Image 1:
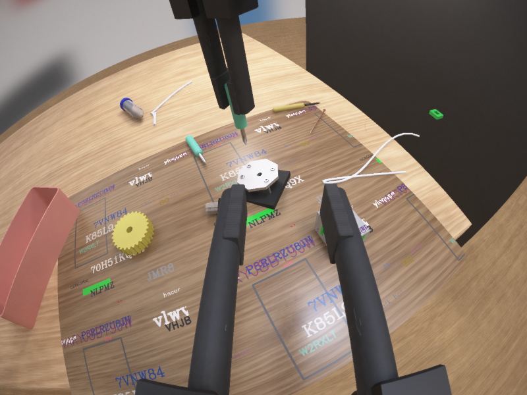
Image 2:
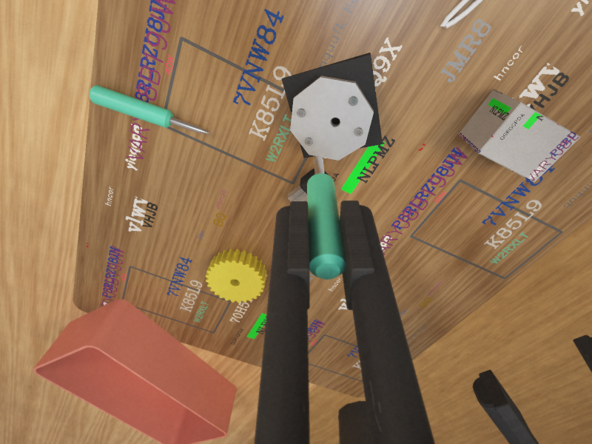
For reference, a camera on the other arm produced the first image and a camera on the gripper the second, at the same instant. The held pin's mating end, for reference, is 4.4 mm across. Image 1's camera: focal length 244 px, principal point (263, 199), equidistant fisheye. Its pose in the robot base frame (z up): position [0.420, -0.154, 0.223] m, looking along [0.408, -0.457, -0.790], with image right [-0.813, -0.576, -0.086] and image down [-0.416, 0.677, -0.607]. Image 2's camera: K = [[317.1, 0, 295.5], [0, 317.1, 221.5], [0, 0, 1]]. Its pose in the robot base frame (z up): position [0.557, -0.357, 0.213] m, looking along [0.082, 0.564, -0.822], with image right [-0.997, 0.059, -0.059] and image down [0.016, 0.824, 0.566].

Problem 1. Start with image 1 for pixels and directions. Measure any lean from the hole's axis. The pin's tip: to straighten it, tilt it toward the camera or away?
Toward, by 11°.
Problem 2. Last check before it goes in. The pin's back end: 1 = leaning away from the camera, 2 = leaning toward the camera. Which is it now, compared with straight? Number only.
2
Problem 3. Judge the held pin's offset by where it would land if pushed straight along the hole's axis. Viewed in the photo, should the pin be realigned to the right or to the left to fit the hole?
Right
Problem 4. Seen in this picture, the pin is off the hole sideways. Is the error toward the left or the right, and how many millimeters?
Toward the left, 3.7 mm
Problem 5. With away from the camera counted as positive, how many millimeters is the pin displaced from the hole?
2.3 mm
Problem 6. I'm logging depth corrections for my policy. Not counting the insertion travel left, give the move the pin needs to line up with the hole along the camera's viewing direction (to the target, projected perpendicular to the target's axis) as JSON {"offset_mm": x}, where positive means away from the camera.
{"offset_mm": -2.3}
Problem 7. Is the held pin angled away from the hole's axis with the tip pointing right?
No
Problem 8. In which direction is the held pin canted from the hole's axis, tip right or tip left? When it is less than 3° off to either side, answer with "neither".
Left
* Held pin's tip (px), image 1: (246, 144)
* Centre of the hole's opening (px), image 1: (259, 174)
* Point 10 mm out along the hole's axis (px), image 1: (257, 167)
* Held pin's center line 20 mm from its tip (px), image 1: (242, 130)
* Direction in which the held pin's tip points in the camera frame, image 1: [0.11, 0.52, 0.85]
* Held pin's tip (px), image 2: (318, 154)
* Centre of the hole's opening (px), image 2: (335, 122)
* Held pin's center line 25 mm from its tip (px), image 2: (320, 181)
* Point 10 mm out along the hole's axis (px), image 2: (333, 128)
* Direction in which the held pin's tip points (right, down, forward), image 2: [0.01, -0.65, 0.76]
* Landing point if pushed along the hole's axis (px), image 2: (328, 124)
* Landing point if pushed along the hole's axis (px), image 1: (255, 173)
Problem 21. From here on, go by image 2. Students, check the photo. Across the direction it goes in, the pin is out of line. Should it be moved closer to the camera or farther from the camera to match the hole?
Closer
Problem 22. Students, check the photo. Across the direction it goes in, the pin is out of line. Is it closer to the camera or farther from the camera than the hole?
Farther
